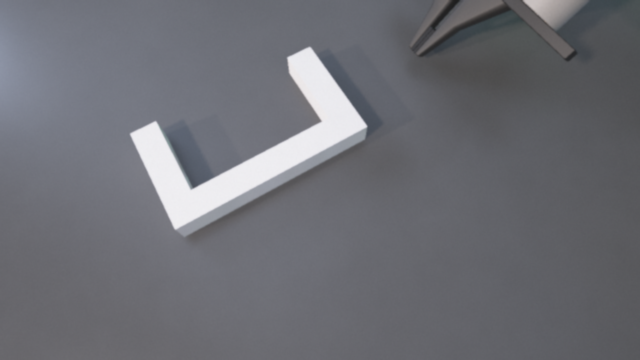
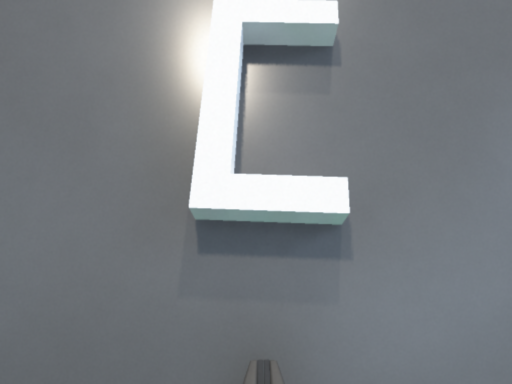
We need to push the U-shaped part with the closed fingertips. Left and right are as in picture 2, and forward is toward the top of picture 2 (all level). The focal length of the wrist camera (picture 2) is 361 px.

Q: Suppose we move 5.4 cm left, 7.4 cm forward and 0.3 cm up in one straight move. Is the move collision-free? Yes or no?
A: Yes
